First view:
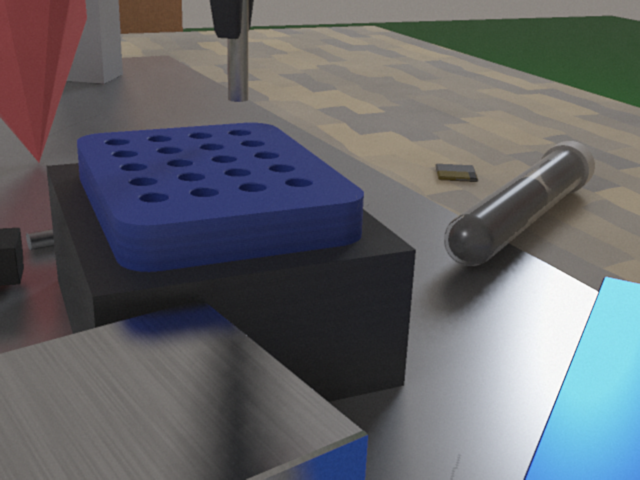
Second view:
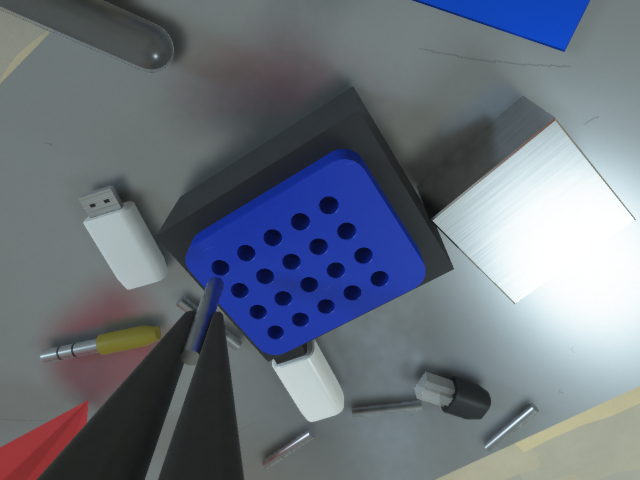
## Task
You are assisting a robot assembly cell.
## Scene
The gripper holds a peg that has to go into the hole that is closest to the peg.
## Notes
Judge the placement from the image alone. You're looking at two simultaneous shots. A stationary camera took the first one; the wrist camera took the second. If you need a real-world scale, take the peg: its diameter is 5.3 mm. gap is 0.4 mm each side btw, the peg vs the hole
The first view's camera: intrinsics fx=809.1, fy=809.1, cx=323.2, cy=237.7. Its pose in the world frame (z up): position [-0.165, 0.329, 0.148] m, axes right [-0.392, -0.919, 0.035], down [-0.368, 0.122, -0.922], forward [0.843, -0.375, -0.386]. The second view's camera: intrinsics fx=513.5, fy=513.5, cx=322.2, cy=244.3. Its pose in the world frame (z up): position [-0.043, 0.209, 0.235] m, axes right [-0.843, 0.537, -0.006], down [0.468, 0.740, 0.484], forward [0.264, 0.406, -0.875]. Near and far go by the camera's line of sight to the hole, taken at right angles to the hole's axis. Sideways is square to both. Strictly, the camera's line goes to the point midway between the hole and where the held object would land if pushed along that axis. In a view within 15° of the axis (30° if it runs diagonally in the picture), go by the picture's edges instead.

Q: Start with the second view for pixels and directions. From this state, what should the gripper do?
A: It's lined up and straight, so push it straight in.
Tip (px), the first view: (238, 99)
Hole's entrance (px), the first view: (239, 132)
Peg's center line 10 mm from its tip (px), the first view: (237, 60)
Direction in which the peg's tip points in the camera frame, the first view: [-0.04, 0.92, 0.38]
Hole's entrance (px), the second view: (220, 268)
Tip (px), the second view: (215, 283)
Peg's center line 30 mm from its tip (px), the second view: (194, 345)
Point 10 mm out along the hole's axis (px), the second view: (214, 284)
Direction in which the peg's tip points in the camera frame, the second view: [0.01, -0.48, 0.88]
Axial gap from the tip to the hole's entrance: 9 mm
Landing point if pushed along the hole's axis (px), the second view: (220, 269)
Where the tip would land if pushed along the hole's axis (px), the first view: (238, 132)
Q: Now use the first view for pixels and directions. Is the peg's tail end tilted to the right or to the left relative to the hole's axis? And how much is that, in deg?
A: 0°
